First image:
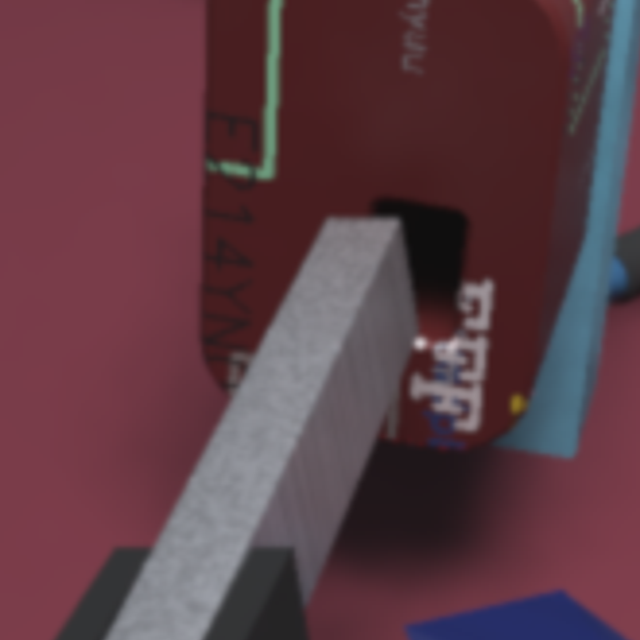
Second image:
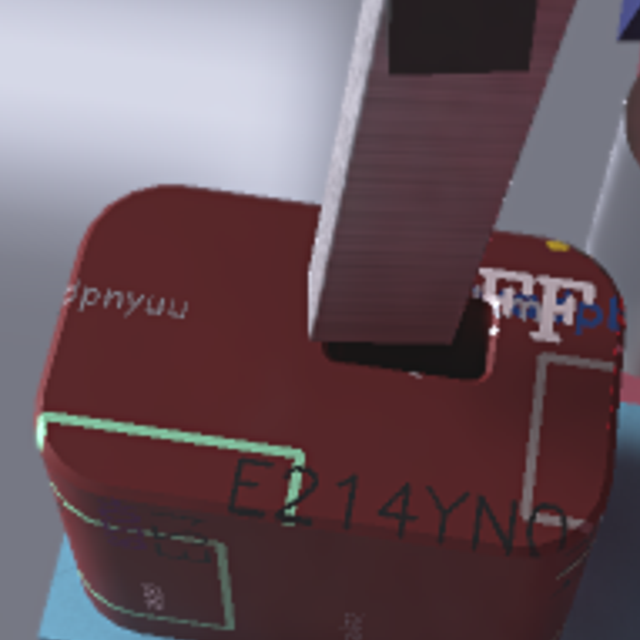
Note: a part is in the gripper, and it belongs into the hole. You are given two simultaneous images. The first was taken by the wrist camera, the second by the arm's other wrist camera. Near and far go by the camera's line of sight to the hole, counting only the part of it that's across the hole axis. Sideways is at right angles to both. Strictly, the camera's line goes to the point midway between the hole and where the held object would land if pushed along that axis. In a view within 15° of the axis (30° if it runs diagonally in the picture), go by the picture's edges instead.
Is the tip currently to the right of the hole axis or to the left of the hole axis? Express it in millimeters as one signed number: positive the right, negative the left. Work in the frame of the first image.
-3.6
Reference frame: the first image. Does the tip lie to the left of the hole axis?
yes
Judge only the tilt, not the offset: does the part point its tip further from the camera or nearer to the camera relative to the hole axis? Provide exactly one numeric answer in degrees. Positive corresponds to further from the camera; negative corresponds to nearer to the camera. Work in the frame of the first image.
-5
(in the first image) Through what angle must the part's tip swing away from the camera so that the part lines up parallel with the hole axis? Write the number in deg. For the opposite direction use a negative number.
5
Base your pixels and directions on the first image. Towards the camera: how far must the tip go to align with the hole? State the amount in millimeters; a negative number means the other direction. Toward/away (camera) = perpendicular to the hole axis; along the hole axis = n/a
-2.0
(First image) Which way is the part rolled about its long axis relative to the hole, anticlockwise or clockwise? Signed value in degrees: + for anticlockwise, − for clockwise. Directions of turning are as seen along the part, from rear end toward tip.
11
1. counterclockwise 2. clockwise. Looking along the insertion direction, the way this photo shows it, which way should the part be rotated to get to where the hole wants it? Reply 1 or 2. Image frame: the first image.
2
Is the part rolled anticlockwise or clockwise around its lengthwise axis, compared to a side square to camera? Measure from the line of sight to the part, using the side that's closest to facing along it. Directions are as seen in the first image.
anticlockwise
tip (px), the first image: [373, 277]
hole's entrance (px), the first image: [415, 275]
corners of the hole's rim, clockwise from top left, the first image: [374, 198], [466, 214], [454, 348], [365, 333]
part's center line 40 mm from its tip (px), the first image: [257, 528]
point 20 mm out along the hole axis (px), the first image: [368, 366]
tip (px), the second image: [380, 309]
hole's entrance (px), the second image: [411, 326]
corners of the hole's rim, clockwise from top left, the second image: [341, 275], [495, 297], [485, 380], [325, 356]
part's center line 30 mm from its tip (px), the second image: [426, 143]
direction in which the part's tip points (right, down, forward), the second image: [-0.15, 0.53, 0.83]
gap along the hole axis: 7.7 mm
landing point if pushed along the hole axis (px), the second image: [377, 345]
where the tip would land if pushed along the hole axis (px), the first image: [391, 244]
